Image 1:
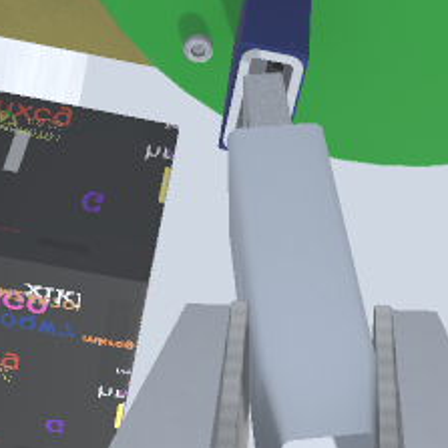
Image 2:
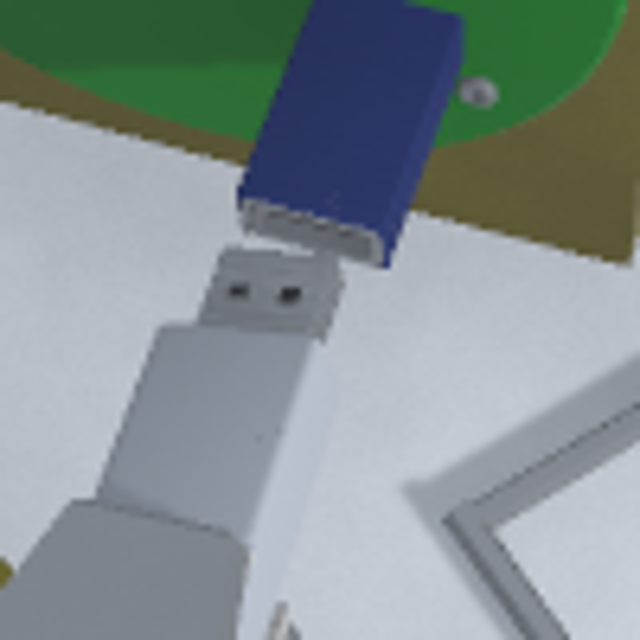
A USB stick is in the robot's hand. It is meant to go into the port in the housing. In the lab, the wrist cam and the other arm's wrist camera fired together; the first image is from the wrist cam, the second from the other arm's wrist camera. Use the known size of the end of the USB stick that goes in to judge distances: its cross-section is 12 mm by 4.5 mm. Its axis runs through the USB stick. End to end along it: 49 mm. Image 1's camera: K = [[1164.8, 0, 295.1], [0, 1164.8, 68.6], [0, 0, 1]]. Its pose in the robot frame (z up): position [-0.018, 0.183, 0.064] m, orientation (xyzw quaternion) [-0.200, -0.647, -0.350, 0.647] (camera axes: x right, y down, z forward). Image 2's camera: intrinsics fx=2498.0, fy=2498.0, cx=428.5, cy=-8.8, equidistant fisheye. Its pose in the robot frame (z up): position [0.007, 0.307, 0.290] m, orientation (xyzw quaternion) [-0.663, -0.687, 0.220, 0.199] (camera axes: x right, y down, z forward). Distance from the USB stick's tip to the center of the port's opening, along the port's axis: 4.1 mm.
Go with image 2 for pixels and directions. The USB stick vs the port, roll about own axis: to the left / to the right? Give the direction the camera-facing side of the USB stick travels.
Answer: Left

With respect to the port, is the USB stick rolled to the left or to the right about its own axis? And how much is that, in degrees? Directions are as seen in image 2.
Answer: Left, 11.3 deg

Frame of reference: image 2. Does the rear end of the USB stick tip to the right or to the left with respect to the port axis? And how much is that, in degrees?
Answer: Right, 1.4 deg

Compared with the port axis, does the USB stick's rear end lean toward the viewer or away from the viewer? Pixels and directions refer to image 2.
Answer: Toward

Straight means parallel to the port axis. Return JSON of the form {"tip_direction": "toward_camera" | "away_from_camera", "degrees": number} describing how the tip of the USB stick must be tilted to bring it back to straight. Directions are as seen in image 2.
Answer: {"tip_direction": "toward_camera", "degrees": 10.9}
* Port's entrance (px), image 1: (262, 104)
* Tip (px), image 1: (262, 113)
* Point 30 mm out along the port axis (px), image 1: (245, 269)
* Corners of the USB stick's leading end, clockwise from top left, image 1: (242, 73), (282, 71), (280, 151), (243, 153)
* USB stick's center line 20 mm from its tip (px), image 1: (283, 234)
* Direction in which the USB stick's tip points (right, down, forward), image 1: [-0.13, -0.60, 0.79]
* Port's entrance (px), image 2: (311, 233)
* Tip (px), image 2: (284, 264)
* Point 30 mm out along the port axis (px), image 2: (210, 498)
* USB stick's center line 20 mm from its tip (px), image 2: (228, 425)
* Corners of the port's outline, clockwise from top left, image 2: (249, 204), (370, 236), (372, 261), (253, 229)
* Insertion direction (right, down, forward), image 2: [0.30, -0.79, 0.54]
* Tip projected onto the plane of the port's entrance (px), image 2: (297, 229)
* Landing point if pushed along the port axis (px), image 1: (264, 94)

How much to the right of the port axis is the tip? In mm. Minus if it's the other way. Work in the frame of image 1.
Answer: 0
